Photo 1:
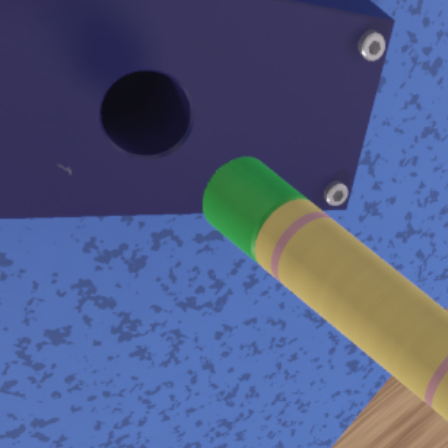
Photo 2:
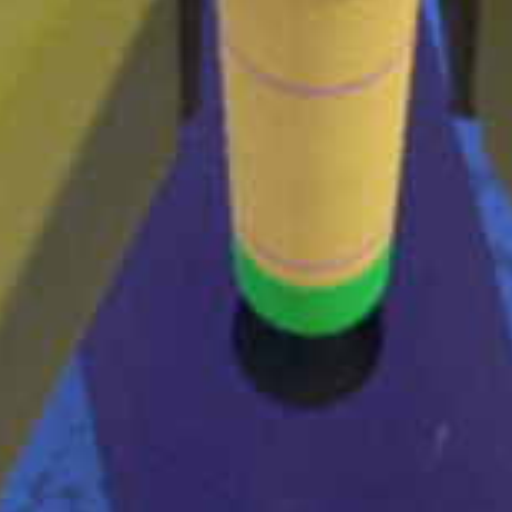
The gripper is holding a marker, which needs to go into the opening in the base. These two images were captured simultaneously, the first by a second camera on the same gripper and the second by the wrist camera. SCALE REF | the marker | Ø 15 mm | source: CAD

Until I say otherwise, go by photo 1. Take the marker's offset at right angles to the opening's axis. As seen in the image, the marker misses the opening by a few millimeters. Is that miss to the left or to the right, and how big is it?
To the right, 2.2 mm
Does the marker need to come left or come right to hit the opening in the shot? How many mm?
Left, 2.2 mm
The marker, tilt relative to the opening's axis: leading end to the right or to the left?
Left
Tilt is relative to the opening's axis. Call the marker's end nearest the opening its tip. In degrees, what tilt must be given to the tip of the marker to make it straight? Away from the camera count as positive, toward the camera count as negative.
+10°
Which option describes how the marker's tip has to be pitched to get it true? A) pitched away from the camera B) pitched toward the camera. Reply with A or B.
A
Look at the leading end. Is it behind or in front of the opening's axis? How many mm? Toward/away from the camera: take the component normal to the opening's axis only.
Behind, 3.3 mm
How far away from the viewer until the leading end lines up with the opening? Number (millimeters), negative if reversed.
-3.3
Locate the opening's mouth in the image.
(148, 116)
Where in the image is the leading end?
(232, 190)
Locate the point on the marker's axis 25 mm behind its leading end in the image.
(329, 269)
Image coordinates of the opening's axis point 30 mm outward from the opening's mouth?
(228, 203)
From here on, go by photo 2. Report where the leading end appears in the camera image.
(311, 262)
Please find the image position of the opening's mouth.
(307, 328)
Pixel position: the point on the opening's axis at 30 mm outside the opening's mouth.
(315, 297)
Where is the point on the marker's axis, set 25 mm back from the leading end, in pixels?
(313, 163)
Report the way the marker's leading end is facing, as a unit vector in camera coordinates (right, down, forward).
[0.02, 0.54, 0.84]
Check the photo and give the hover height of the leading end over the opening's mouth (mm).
24.5 mm
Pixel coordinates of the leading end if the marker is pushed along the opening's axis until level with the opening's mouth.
(306, 291)
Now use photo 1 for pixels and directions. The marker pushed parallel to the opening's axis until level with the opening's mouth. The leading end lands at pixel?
(168, 121)
